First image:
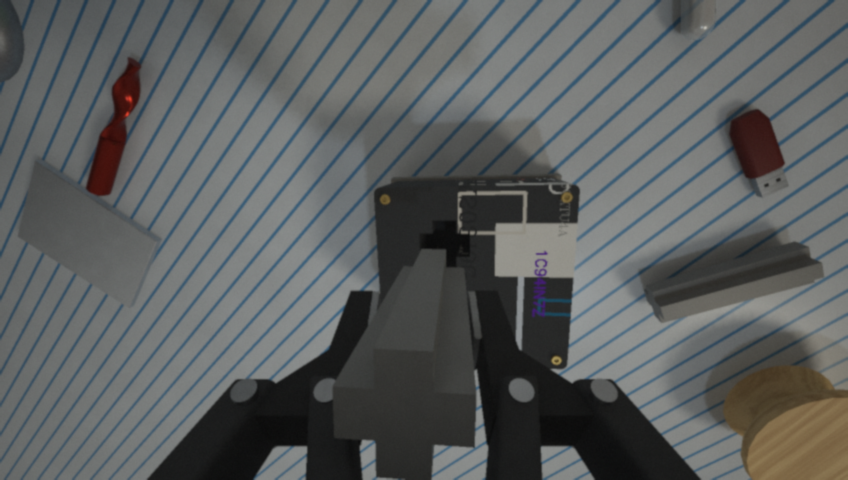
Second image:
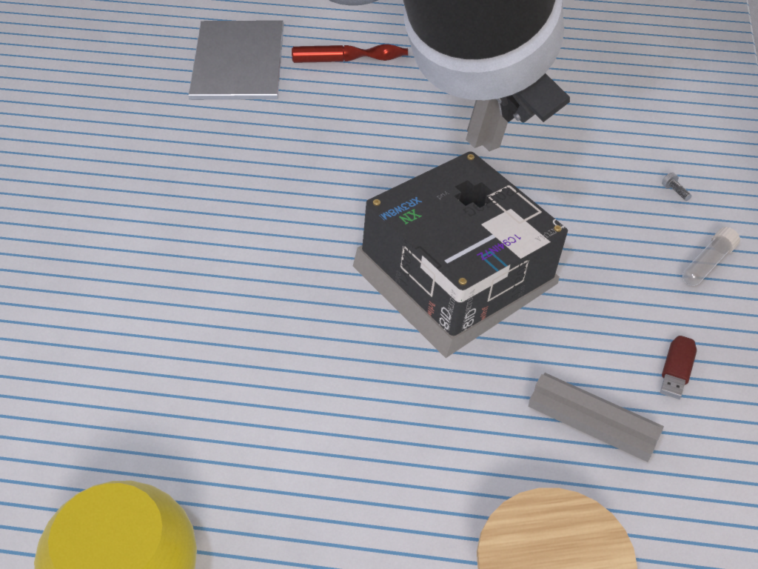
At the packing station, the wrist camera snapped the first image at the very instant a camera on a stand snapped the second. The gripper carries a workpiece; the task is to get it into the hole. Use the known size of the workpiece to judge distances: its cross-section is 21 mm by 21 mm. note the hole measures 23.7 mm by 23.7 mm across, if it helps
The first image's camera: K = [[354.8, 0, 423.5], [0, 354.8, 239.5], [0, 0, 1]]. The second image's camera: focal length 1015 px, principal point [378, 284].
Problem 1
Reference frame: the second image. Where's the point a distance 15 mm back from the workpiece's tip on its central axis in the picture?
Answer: [489, 119]
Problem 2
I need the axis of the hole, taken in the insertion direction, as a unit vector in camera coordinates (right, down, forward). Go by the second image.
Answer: [-0.07, 0.68, 0.73]
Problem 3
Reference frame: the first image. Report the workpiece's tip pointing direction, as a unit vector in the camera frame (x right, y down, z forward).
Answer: [0.09, -0.17, 0.98]
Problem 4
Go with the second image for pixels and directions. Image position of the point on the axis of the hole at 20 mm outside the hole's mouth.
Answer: [478, 169]
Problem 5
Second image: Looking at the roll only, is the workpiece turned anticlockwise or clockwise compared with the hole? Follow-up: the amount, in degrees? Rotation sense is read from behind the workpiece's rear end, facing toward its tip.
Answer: 2° clockwise
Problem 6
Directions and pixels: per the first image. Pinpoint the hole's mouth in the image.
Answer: [444, 245]
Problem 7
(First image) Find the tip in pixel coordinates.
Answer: [433, 278]
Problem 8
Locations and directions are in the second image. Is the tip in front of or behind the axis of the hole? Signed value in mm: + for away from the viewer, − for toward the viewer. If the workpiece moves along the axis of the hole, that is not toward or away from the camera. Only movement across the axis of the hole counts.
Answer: -0.5
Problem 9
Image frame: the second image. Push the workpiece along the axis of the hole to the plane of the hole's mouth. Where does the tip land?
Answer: [472, 194]
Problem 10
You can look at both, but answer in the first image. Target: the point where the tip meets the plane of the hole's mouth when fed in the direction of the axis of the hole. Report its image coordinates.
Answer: [444, 246]
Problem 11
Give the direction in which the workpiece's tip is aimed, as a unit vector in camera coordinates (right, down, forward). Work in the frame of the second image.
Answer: [-0.16, 0.67, 0.73]
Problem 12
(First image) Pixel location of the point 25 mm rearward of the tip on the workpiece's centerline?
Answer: [428, 303]
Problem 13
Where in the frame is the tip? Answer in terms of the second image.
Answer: [483, 139]
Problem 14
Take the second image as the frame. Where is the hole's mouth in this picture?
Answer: [473, 193]
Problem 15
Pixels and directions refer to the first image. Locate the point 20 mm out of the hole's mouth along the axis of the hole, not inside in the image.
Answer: [440, 257]
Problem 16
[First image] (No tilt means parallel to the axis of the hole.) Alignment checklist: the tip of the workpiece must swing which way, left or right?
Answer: right
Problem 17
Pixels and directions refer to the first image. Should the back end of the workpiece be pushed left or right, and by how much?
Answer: Left, 2°
